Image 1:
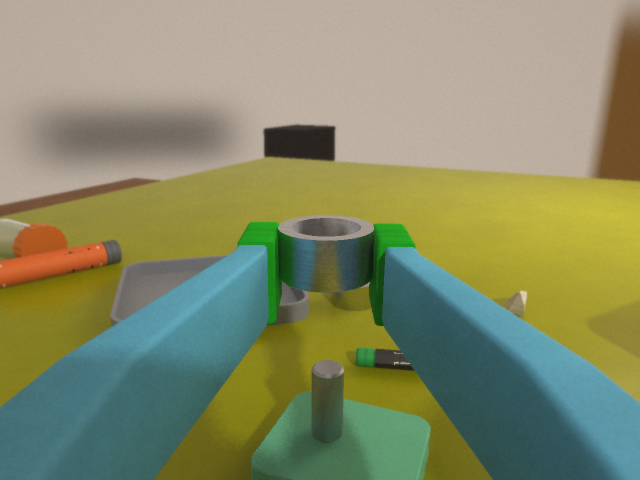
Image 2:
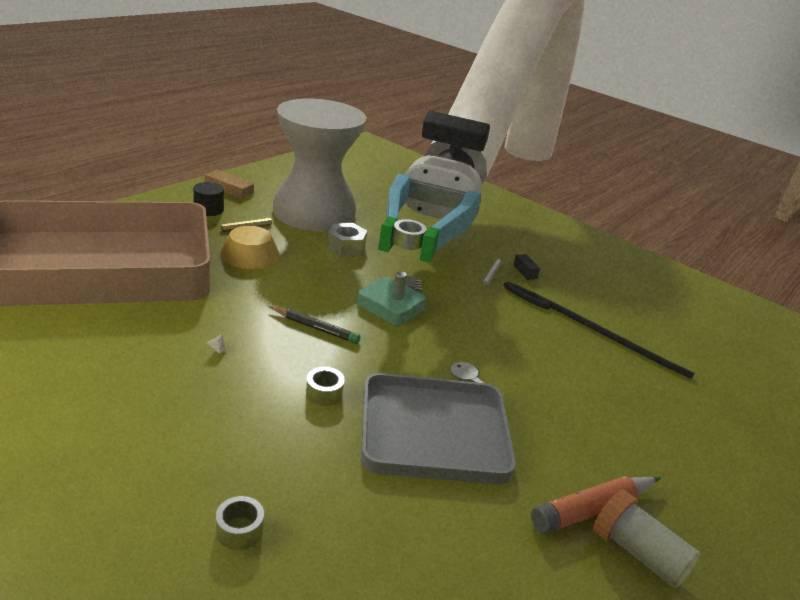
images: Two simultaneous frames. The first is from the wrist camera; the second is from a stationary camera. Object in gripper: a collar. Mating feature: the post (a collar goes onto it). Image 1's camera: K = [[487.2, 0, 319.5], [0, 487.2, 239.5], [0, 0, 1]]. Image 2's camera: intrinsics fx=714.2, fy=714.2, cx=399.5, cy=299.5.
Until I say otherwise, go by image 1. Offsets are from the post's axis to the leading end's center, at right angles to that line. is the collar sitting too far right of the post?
no
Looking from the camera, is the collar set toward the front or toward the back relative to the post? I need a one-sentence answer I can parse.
It is set toward the front.
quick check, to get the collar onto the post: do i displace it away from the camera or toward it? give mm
away from the camera, 1.3 mm
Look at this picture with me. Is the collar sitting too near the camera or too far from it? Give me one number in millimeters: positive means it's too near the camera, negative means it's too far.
+1.3 mm
